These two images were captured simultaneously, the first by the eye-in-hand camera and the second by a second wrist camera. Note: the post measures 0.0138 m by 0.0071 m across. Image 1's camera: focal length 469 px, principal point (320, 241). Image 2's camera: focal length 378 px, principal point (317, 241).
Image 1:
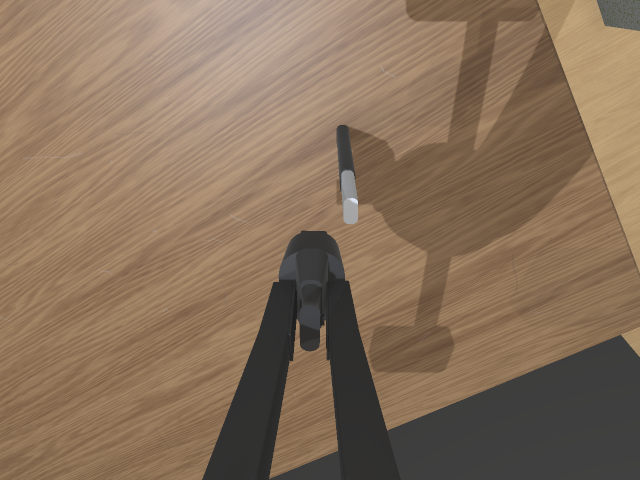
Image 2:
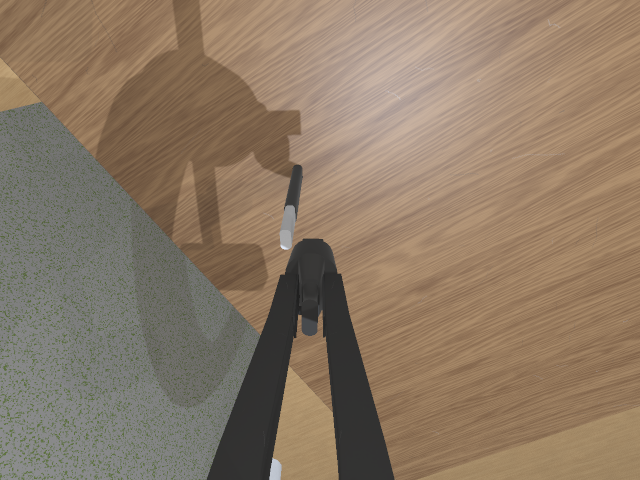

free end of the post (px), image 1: (350, 211)
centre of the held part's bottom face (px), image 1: (313, 248)
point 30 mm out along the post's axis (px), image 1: (354, 240)
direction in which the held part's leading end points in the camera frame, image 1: [0.01, -0.48, 0.88]
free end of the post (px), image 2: (285, 239)
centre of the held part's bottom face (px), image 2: (312, 252)
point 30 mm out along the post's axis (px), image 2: (281, 265)
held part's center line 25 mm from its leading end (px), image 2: (311, 278)
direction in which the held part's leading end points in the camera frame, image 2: [0.01, -0.48, 0.88]
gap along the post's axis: 2.6 cm
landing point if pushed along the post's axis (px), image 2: (313, 231)
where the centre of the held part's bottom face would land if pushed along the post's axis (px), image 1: (314, 222)

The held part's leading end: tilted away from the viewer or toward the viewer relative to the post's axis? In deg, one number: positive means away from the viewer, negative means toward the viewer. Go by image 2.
0

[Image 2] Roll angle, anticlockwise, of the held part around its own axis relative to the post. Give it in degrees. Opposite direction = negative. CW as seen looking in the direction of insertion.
-2

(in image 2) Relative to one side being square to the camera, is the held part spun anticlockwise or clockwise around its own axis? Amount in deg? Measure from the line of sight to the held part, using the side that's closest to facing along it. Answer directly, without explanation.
2° anticlockwise

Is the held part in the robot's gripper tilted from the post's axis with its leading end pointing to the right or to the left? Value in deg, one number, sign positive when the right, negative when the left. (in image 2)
0

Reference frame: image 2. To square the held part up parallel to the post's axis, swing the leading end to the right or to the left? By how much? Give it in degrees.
0°

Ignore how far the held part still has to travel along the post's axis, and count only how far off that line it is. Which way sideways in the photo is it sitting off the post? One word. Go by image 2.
right

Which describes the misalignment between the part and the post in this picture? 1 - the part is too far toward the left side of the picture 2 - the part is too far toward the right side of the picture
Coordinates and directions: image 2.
2

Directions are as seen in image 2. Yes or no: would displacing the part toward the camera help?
No

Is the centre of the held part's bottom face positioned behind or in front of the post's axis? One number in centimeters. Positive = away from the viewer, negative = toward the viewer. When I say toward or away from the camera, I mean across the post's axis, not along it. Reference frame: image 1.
0.5

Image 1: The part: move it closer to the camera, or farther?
Closer
